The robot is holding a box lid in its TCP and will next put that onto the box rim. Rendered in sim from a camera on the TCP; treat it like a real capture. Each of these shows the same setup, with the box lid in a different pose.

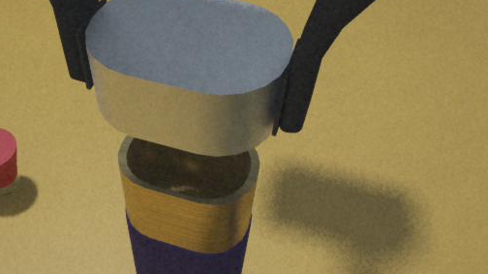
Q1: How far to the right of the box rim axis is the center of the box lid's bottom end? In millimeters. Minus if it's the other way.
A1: 0

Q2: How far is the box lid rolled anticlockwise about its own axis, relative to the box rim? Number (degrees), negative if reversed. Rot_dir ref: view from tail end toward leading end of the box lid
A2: 0

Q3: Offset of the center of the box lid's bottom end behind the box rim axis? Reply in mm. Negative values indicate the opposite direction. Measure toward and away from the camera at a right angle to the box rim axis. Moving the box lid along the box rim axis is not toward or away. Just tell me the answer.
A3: 0

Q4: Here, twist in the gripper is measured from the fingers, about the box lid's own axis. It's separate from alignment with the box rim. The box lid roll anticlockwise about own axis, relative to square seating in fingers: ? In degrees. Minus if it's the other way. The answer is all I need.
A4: 0

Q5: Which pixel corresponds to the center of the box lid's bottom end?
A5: [188, 99]

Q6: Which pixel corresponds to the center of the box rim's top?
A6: [188, 158]

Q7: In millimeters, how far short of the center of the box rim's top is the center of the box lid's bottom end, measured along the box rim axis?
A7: 19 mm

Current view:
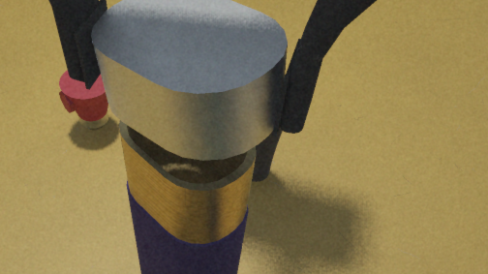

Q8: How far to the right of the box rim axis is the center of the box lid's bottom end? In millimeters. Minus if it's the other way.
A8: 1

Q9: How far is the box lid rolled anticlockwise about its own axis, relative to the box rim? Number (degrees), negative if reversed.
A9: 4

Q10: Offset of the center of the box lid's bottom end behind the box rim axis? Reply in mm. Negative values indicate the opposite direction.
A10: -2

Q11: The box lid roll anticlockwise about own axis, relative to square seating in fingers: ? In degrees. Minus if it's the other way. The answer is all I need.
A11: -25

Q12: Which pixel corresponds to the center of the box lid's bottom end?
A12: [191, 101]

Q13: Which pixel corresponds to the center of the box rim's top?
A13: [186, 135]

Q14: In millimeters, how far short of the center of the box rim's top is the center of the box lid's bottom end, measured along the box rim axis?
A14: 12 mm

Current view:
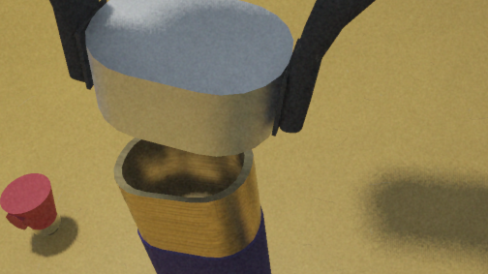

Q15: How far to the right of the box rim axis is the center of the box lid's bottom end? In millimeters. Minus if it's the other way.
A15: 5

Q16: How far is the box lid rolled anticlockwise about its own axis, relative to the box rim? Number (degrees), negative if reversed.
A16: -1

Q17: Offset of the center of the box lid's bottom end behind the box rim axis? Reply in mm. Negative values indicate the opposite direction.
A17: -2

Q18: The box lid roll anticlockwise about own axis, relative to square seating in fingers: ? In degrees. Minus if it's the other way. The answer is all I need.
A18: 0

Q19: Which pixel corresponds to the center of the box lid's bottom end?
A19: [188, 99]

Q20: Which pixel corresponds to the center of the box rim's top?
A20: [181, 161]

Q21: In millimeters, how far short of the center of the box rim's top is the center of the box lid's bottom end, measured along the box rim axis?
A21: 19 mm

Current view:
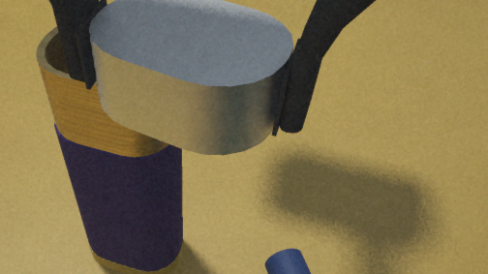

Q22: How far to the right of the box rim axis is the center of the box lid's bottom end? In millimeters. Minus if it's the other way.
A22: 18

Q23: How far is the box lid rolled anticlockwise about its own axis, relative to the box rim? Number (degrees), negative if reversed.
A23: -9

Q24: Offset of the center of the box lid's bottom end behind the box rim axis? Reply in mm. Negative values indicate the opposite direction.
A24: -24

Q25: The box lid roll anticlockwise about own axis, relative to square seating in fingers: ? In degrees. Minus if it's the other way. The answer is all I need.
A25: -9

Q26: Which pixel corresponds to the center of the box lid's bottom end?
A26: [189, 100]

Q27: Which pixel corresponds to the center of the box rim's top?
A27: [107, 51]

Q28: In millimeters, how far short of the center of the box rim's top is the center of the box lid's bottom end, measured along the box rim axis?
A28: 3 mm

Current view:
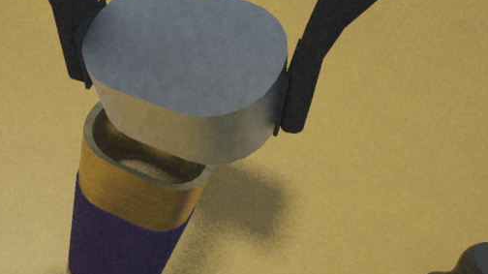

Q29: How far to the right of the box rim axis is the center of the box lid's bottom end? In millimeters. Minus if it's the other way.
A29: 6

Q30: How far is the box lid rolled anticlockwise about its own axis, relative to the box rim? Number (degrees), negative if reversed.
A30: -8

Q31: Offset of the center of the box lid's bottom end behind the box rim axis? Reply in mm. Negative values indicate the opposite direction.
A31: -4

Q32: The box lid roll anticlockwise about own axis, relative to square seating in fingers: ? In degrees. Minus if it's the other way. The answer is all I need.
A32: -9

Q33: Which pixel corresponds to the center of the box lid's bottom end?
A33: [191, 98]

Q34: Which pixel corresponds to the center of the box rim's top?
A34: [152, 140]

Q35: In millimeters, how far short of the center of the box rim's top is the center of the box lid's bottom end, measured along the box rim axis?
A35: 23 mm

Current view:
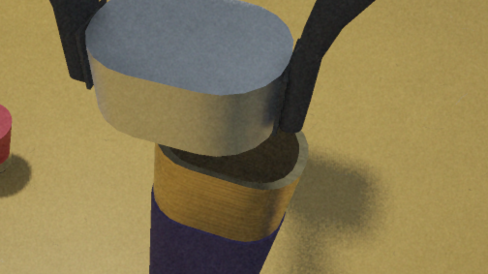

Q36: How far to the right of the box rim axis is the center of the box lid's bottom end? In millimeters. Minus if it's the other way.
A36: -11

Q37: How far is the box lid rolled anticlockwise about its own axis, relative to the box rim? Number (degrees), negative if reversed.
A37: -2

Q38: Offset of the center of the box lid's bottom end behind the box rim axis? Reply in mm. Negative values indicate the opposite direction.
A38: 1

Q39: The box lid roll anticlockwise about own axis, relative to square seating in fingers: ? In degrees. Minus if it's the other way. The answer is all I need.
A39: 0

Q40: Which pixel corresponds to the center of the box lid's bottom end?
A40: [188, 99]

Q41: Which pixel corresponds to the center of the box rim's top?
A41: [232, 138]

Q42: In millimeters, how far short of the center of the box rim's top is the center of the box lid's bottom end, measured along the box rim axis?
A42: 9 mm

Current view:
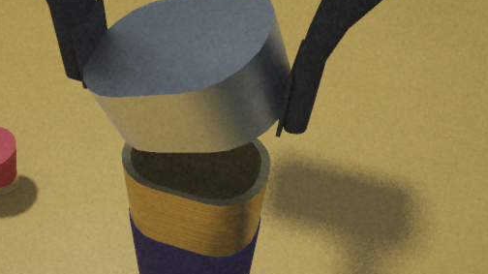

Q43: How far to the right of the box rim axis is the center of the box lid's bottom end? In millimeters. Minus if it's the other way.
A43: 1

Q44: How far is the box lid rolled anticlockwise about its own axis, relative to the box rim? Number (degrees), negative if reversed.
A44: 0

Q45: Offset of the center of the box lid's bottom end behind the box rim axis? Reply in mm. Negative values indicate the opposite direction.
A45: 3

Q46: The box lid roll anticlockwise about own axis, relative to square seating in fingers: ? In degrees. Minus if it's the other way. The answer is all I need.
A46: 1

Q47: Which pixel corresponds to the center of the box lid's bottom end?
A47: [201, 101]

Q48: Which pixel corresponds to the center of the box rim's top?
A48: [195, 156]

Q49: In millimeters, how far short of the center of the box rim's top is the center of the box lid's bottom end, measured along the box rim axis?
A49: 15 mm

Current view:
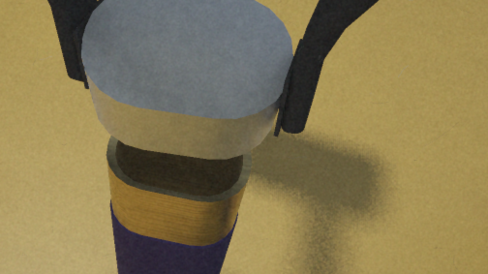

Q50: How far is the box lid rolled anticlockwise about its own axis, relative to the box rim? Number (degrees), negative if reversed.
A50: 4

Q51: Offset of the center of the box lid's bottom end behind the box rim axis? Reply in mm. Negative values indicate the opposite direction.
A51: 3

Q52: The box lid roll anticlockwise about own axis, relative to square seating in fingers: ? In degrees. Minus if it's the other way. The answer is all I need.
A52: 11

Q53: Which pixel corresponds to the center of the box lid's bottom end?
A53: [185, 96]

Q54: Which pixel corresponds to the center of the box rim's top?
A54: [179, 154]

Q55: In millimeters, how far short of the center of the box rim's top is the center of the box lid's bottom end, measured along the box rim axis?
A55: 17 mm
